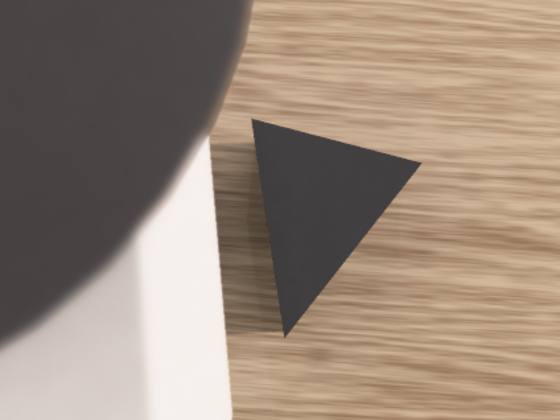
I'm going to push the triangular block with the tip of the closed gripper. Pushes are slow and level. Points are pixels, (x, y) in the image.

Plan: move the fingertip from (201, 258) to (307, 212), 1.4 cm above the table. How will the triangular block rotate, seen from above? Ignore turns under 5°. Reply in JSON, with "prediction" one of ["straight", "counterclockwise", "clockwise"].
{"prediction": "straight"}
